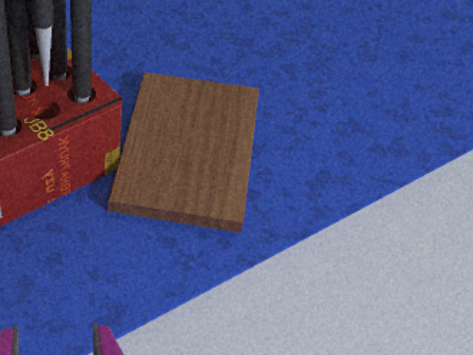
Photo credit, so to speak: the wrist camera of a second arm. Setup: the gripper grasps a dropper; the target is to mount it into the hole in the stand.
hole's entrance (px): (45, 109)
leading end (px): (46, 85)
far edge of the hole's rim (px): (44, 100)
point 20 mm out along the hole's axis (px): (42, 64)
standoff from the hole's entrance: 9.2 mm
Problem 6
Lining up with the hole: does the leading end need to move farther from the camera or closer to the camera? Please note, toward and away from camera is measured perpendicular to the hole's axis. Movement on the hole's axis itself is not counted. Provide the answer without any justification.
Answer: closer
